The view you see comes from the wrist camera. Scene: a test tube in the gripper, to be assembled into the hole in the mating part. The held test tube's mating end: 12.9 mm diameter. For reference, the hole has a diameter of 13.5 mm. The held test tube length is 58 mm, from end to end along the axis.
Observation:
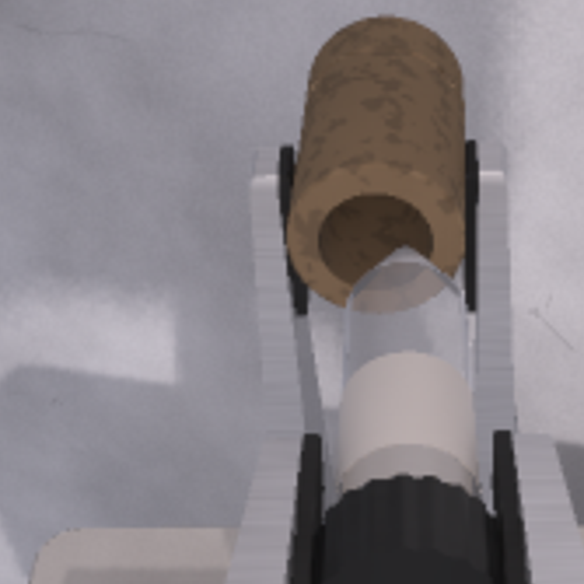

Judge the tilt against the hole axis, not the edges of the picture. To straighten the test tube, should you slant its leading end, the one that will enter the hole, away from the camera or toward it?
toward
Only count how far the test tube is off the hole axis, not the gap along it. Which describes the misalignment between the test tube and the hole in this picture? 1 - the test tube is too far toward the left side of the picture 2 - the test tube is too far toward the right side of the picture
2
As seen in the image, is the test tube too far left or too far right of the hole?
Too far right
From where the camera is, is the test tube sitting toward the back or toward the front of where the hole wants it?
front
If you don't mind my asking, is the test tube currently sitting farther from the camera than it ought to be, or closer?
closer
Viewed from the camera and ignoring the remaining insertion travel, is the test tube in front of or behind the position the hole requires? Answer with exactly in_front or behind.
in_front
